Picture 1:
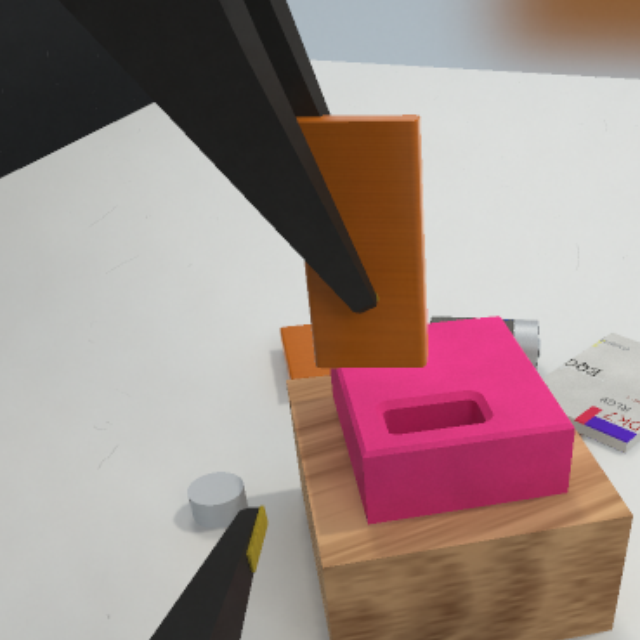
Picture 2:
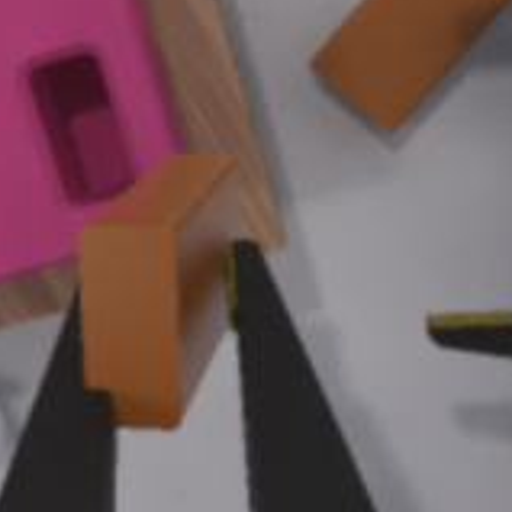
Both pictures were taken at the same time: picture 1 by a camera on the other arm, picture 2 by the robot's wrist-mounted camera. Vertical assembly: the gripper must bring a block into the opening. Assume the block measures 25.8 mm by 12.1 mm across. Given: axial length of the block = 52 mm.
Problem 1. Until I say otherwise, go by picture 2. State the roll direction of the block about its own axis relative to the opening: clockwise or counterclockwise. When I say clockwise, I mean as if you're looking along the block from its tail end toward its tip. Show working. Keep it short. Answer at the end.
Across its tip, its midline runs from [167, 231] to [240, 232]
Matched to the opening, that would run from [168, 241] to [238, 222]
So it's rolled about 16° clockwise
Answer: clockwise
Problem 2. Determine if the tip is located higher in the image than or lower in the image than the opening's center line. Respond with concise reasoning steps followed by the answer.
Tip at [203, 232], opening at [81, 132]
Gap along the axis ≈ 28.9 mm
Pushed straight in, it lands at [207, 200]
Its miss has a component of 66.8 px down in the image
Scale that way ≈ 5.31 px/mm
Offset = 66.8 / 5.31 = 12.6 mm
Answer: lower
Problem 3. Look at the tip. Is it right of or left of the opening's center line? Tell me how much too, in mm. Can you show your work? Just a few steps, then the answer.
Tip at [203, 232], opening at [81, 132]
Gap along the axis ≈ 28.9 mm
Pushed straight in, it lands at [207, 200]
Its miss has a component of 125.6 px right
Scale that way ≈ 5.34 px/mm
Offset = 125.6 / 5.34 = 23.5 mm
Answer: 23.5 mm right
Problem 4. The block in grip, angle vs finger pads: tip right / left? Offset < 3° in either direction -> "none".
right
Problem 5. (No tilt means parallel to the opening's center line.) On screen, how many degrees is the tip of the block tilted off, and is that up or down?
2°, up
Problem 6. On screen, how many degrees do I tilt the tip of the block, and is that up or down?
2°, down
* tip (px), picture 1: [373, 359]
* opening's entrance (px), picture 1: [434, 411]
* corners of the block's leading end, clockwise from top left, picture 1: [322, 350], [428, 350], [426, 367], [314, 368]
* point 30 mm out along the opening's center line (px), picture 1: [432, 312]
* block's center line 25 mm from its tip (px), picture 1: [365, 251]
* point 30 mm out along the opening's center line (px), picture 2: [57, 155]
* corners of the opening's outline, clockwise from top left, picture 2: [22, 71], [94, 49], [139, 192], [69, 213]
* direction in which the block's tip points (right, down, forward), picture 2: [0.19, -0.25, 0.95]
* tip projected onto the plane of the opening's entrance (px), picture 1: [379, 458]
